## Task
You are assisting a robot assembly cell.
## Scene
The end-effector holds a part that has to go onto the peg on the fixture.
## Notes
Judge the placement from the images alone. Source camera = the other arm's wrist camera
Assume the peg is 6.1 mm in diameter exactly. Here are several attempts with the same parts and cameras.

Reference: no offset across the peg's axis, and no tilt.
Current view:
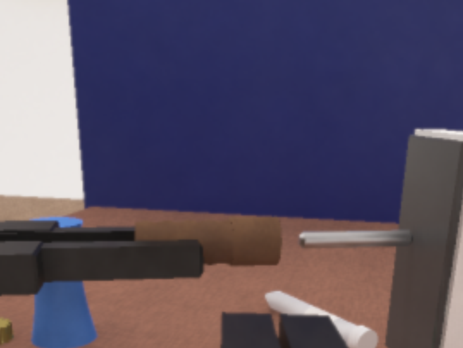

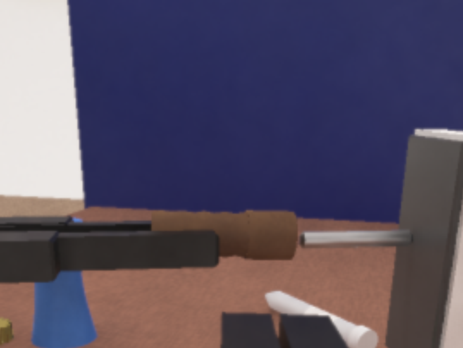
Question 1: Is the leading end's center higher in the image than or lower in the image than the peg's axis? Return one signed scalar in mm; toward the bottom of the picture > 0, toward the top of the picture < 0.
-1.7
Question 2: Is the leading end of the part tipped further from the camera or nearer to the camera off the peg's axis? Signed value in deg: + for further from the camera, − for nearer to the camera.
0

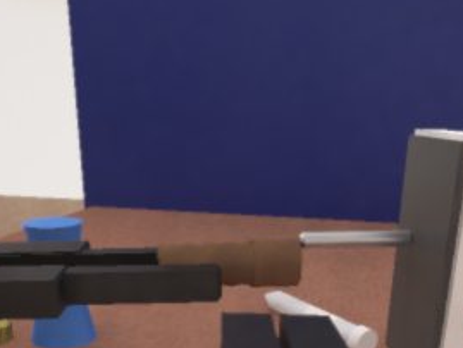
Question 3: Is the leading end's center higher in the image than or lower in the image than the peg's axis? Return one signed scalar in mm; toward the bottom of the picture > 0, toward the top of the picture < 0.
8.0
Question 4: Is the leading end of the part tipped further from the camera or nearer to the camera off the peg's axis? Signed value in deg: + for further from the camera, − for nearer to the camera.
1

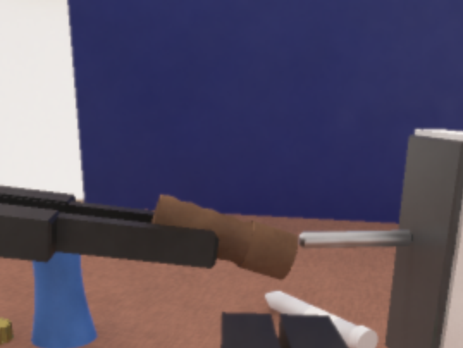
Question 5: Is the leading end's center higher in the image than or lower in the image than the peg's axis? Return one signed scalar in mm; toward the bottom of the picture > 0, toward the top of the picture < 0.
6.1
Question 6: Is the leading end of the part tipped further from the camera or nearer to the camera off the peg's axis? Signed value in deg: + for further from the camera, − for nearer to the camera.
4

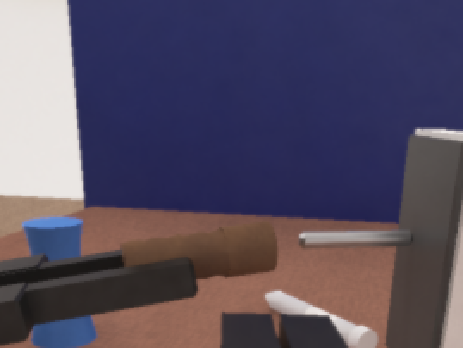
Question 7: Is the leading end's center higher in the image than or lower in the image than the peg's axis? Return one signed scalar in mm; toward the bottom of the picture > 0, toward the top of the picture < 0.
1.8
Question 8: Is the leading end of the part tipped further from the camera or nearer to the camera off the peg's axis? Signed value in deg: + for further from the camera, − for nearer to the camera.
6

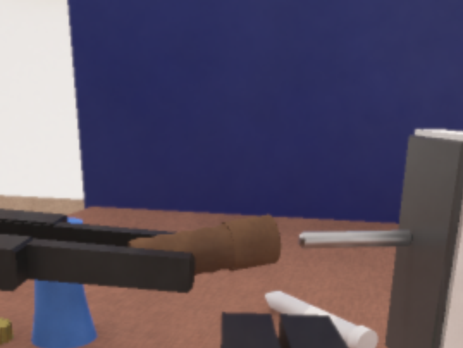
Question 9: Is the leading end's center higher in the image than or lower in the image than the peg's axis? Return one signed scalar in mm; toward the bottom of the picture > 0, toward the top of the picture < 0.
-0.8
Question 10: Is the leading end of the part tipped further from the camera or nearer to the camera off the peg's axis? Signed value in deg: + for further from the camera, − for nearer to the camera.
9

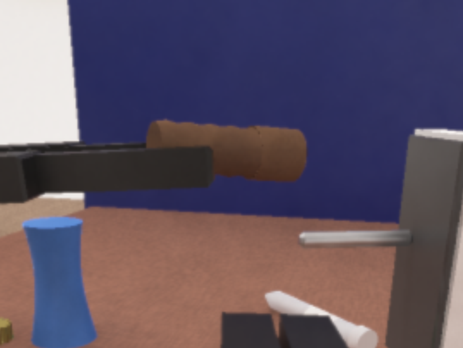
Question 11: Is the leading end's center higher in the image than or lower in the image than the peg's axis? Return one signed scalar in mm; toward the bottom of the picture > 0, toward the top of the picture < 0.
-29.3
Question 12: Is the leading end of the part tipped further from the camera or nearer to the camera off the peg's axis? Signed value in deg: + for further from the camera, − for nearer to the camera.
18

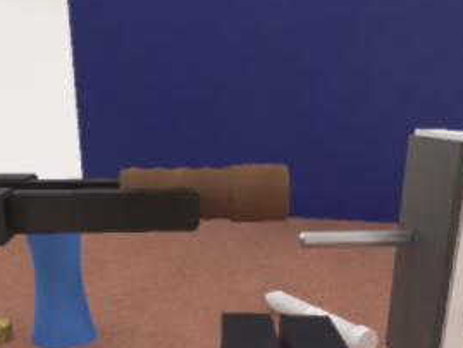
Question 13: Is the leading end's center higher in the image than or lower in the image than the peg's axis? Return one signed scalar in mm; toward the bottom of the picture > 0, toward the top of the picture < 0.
-15.8
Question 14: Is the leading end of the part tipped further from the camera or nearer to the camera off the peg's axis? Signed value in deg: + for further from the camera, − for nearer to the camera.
-3
